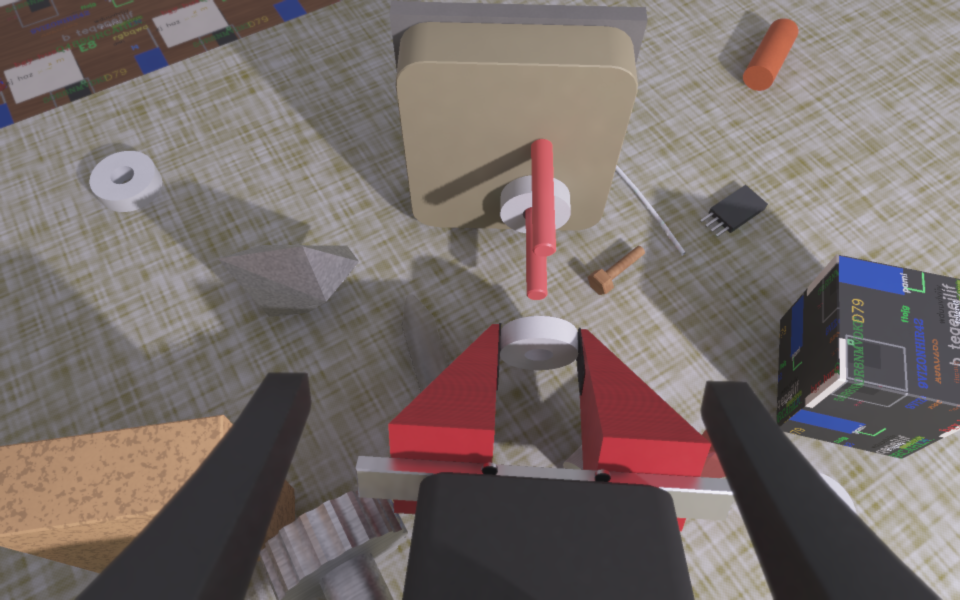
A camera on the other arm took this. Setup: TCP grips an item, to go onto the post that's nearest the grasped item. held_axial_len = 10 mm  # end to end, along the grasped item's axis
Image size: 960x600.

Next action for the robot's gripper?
It's lined up and straight, so guide it straight on.
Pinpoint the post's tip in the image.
[536, 295]
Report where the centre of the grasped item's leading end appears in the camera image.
[538, 333]
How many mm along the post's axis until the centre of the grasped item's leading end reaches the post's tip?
16.6 mm
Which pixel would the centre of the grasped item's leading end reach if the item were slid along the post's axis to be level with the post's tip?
[537, 296]
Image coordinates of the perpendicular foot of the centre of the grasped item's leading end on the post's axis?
[537, 332]
